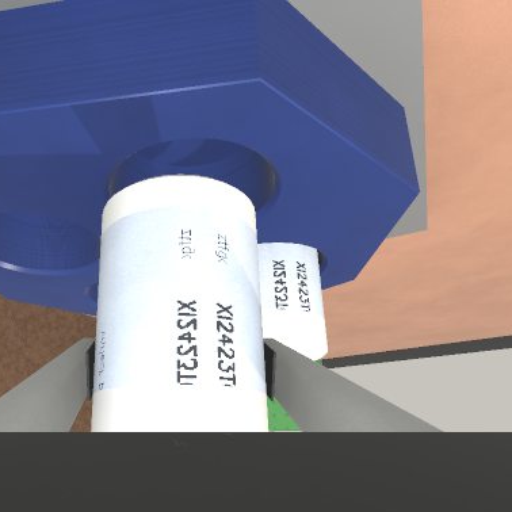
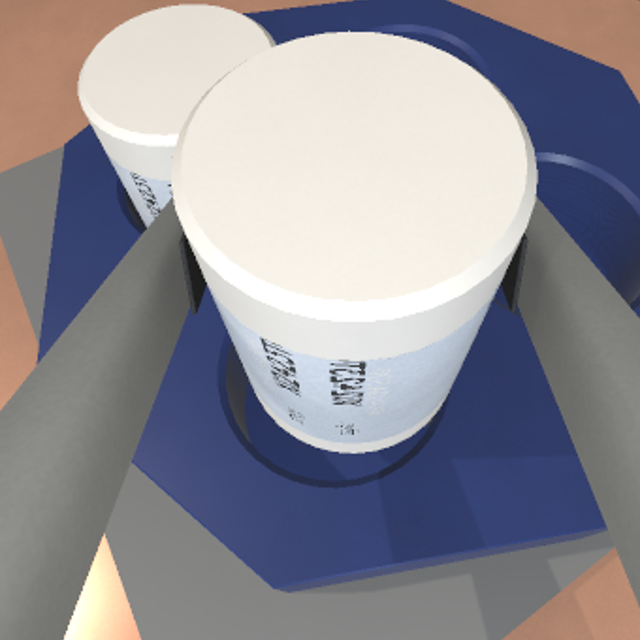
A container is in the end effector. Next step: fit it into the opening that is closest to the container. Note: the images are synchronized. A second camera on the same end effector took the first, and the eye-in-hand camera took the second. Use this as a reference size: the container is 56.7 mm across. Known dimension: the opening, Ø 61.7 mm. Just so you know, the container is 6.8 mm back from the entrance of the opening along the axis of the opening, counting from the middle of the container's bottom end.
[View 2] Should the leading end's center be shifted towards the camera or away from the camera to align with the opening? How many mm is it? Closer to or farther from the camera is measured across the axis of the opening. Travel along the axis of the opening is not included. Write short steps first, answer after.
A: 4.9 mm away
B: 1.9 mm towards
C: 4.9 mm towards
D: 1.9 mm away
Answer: View 2: leading end at (351, 346), opening at (334, 362)
View 1: leading end at (178, 217), opening at (191, 198)
Let g be the gap along the axis, d the offset away from view 2's camera, and s the offset to the right in view 2
s ≈ 4.9 mm
In view 2 it looks 3.9 mm out along the axis: 0.34 g + 0.94 d - 0.04 s = 3.9
In view 1 it looks 6.6 mm out along the axis: 0.85 g + 0.53 d - 0.02 s = 6.6
Solving: g = 6.7 mm, d = 1.9 mm
=> B
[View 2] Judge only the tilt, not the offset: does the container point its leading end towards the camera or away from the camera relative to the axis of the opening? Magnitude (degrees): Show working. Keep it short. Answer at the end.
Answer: Leading end at (351, 346)
50 mm back along its center line: (352, 255)
If it were straight, that would be at (349, 253)
The difference has a component of 1.9 px towards the camera
At about 4.27 px/mm, that's 1.9 / 4.27 = 0.4 mm
Its back end leans asin(0.4 / 50) = 0° that way
=> 0 deg
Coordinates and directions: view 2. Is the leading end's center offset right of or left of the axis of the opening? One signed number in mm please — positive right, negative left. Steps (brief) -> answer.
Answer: Leading end at (351, 346), opening at (334, 362)
Gap along the axis ≈ 6.8 mm
Pushed straight in, it lands at (351, 355)
Its miss has a component of 17.4 px right
Scale that way ≈ 3.54 px/mm
Offset = 17.4 / 3.54 = 4.9 mm
=> 4.9
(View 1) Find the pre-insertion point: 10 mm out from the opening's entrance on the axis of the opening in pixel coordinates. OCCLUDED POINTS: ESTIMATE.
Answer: (191, 222)
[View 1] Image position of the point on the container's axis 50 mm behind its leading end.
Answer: (178, 346)
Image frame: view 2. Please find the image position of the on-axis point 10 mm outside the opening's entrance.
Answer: (333, 348)
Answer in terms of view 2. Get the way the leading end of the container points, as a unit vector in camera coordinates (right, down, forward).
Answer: [0.01, 0.54, 0.84]
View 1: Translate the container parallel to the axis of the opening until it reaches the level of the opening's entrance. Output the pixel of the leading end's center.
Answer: (178, 201)
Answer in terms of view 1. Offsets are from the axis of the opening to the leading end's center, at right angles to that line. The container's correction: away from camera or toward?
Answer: Toward the camera.
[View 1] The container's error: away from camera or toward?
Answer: Away from the camera.
